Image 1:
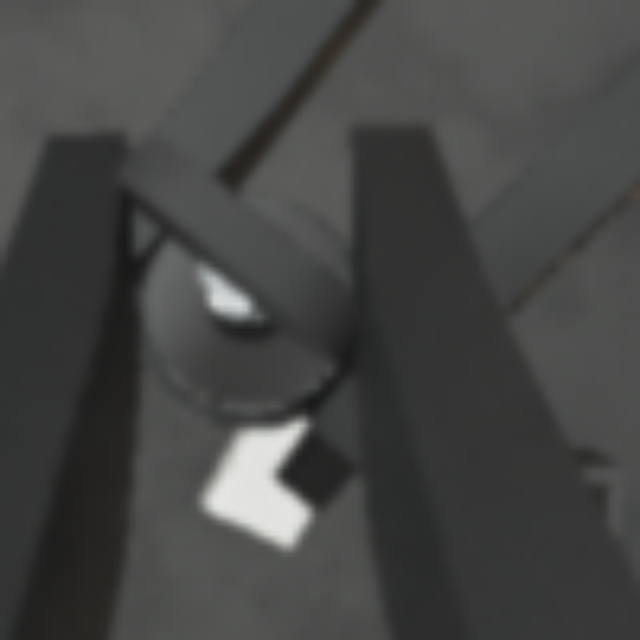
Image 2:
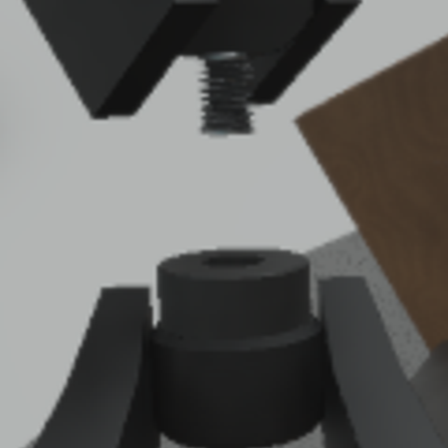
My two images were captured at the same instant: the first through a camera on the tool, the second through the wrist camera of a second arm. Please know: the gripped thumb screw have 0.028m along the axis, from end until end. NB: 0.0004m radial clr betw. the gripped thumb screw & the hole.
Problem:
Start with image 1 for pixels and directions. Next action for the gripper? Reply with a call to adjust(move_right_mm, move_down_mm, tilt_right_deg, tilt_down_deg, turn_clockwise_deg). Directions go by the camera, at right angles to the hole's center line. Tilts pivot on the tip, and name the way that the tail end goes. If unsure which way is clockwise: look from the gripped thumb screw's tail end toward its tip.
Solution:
adjust(0.1, -0.1, 0, 0, 0)
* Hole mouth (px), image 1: (250, 299)
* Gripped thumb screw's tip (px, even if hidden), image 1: (246, 279)
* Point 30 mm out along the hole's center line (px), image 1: (245, 260)
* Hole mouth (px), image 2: (233, 261)
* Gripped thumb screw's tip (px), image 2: (227, 133)
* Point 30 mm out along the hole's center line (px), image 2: (223, 43)
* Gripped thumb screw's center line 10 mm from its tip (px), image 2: (224, 59)
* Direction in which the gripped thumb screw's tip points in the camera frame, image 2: [0.02, 0.98, 0.19]
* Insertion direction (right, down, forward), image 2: [0.02, 0.98, 0.19]
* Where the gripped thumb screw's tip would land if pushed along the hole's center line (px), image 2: (233, 260)
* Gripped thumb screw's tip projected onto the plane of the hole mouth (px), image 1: (249, 300)
